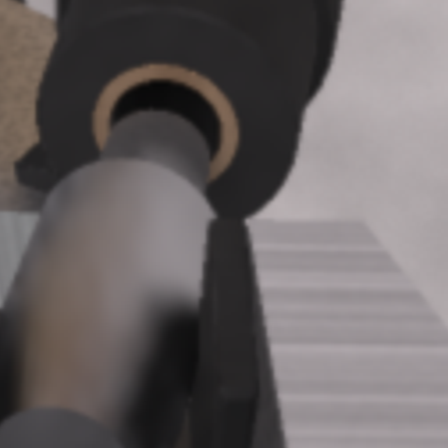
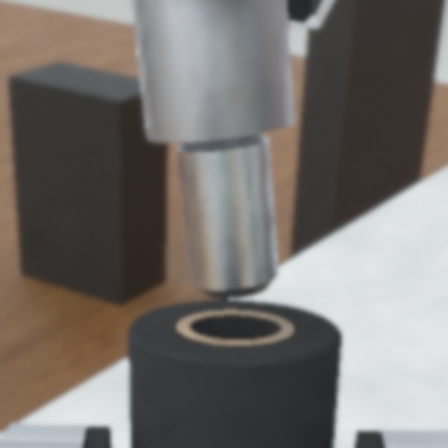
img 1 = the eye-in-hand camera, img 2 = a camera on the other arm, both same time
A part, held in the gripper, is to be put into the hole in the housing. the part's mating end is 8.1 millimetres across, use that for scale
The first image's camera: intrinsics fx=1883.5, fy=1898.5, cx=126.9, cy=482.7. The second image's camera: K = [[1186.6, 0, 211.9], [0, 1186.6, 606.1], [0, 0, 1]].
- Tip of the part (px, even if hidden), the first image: (158, 154)
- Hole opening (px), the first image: (165, 129)
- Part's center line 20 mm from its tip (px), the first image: (115, 289)
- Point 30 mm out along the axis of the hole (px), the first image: (94, 384)
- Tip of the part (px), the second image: (236, 291)
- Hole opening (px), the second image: (235, 327)
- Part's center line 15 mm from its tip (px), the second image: (219, 117)
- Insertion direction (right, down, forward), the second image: [-0.02, 0.87, 0.49]
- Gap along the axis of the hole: 3.4 mm
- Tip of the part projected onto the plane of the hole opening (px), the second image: (235, 327)
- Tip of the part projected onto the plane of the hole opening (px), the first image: (165, 129)

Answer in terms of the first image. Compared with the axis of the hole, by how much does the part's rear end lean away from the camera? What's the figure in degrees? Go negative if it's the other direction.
-7

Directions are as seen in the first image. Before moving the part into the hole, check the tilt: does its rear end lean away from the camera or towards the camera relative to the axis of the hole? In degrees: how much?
7° towards
